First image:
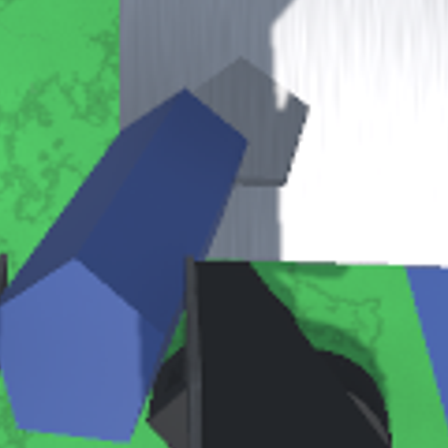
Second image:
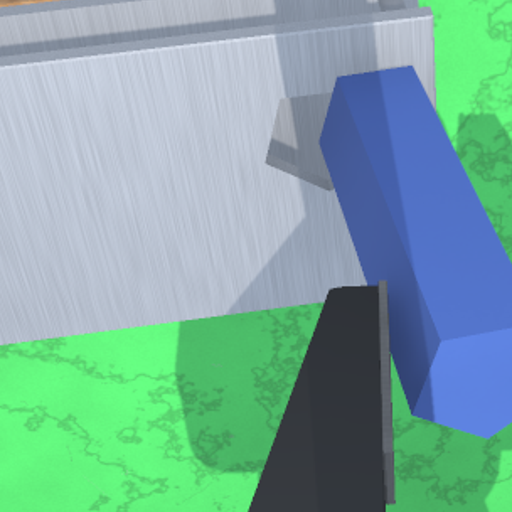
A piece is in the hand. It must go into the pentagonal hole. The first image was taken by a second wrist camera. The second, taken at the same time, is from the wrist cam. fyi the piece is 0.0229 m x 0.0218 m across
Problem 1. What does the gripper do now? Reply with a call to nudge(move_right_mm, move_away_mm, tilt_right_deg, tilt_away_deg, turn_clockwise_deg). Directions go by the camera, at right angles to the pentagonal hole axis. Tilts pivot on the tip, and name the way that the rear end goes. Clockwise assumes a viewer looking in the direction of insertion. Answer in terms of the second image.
nudge(-10.6, 3.8, -5, 0, -1)
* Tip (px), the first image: (184, 156)
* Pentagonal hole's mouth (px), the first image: (242, 127)
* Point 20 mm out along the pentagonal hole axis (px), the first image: (235, 167)
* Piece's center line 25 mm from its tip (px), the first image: (154, 211)
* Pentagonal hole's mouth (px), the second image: (324, 139)
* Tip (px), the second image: (377, 116)
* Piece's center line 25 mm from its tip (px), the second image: (409, 192)
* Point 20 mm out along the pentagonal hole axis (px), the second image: (335, 201)
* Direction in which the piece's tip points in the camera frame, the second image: [-0.22, -0.62, 0.75]
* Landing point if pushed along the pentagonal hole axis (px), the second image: (375, 111)
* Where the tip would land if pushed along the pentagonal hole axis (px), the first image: (185, 153)

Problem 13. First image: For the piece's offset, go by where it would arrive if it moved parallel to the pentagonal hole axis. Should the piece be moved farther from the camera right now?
No

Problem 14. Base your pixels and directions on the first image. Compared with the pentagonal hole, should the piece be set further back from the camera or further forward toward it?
Further forward
